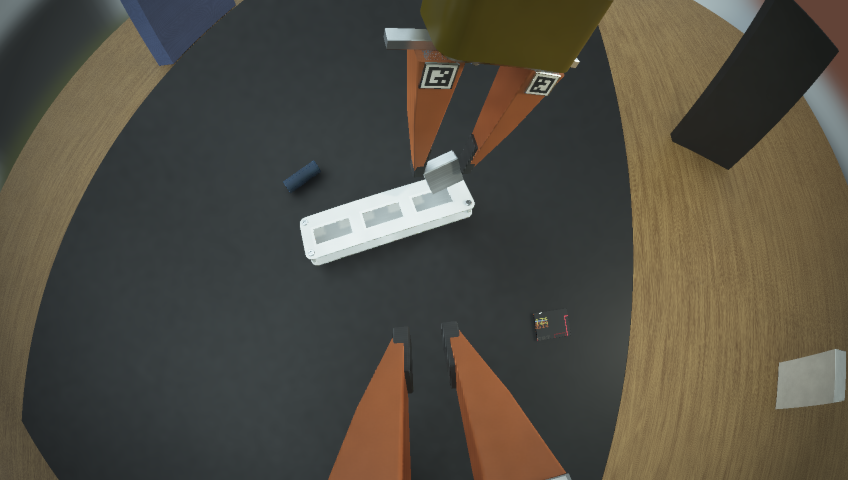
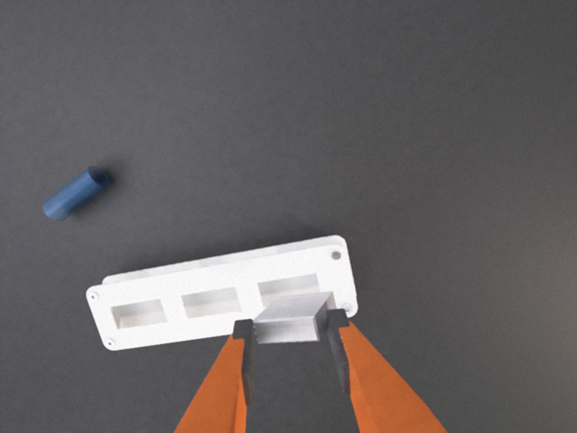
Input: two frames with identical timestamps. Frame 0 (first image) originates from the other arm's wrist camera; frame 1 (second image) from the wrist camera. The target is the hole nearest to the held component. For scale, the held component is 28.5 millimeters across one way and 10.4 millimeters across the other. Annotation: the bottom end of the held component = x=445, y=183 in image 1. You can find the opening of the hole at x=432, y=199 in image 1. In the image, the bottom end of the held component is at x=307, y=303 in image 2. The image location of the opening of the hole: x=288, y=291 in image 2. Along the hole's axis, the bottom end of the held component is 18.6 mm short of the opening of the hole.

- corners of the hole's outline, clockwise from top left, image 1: x=411, y=197, x=446, y=186, x=452, y=200, x=417, y=211
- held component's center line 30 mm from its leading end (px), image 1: x=438, y=161
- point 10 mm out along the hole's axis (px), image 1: x=432, y=193
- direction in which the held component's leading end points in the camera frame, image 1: [0.25, 0.41, 0.88]
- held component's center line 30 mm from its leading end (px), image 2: x=284, y=330
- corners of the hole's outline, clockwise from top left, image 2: x=256, y=283, x=316, y=273, x=322, y=299, x=262, y=308
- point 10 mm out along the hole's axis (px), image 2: x=286, y=299
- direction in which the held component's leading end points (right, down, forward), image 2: [0.37, -0.16, 0.92]
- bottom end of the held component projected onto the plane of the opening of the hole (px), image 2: x=310, y=287
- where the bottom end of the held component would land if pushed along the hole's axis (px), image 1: x=444, y=194

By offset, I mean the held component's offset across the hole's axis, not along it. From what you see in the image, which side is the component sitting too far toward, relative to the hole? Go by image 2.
The right

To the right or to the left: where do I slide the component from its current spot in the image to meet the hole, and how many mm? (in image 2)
To the left, 10.7 mm

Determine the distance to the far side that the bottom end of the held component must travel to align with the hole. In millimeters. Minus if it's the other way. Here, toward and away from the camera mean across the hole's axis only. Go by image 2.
5.4

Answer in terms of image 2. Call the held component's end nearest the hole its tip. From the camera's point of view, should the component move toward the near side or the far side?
Toward the far side.

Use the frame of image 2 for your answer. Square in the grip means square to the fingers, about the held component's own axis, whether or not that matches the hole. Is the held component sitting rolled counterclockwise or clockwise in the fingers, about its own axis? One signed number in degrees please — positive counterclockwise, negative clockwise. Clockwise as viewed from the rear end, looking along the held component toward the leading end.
8

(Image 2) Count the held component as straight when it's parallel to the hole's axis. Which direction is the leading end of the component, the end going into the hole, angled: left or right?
right

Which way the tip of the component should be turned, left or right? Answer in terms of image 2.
It should be turned to the left.

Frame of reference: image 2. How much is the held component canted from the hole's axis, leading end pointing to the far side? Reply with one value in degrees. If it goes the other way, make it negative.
1

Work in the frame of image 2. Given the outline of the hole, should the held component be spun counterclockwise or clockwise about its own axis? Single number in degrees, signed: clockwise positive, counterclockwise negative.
2

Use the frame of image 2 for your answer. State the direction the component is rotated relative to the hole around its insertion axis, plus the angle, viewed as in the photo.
counterclockwise, 2°
